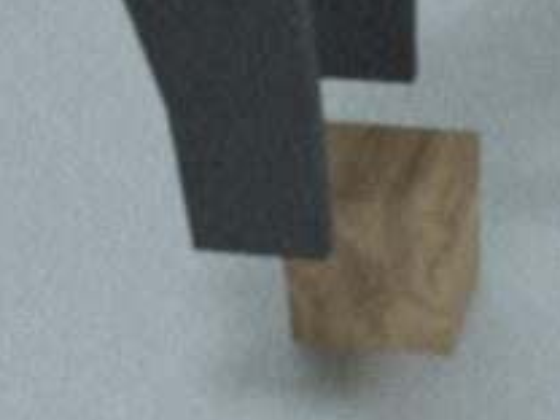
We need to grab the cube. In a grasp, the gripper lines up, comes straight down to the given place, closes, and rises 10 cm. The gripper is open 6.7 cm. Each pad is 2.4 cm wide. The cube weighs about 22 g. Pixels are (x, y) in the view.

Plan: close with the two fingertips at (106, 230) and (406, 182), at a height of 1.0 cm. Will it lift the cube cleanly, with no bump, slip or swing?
No
